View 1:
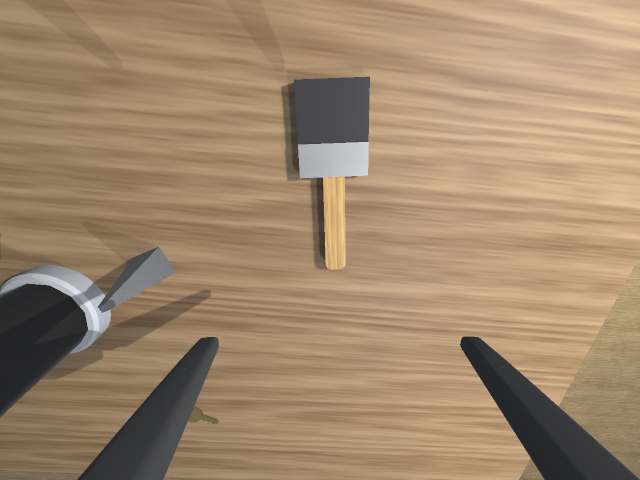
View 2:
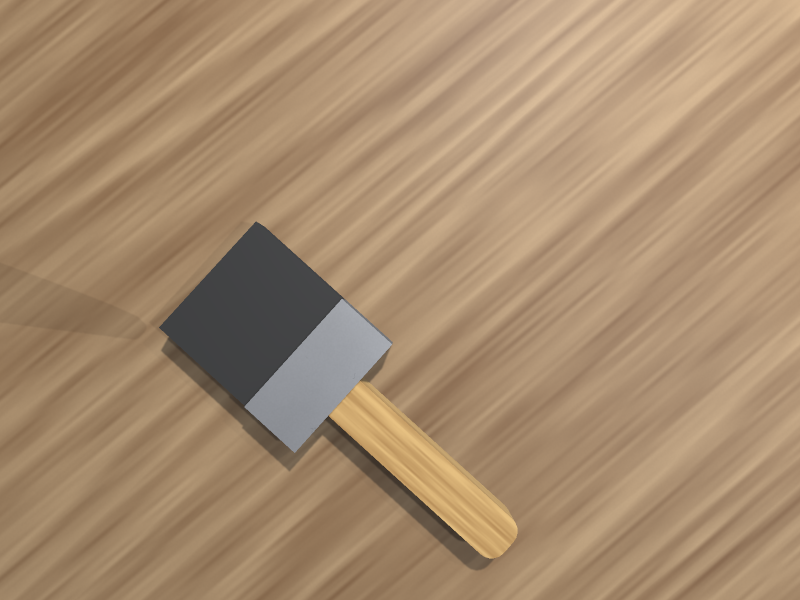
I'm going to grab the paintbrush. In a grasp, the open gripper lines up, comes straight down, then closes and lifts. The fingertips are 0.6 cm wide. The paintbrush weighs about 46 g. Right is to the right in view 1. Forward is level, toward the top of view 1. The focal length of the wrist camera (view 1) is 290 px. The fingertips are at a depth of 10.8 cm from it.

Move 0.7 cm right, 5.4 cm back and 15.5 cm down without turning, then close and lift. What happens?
The fingers miss it, and close on air.

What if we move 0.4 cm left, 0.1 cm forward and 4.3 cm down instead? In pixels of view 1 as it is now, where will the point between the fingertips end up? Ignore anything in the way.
(326, 282)

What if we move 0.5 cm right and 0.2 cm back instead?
(355, 347)

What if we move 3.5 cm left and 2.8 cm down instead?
(260, 301)

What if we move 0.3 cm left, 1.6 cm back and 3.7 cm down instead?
(328, 317)

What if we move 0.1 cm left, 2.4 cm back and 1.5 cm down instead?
(333, 361)

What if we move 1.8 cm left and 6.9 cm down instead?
(300, 262)

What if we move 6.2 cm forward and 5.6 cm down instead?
(334, 155)

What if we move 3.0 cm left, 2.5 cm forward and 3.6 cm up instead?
(223, 364)
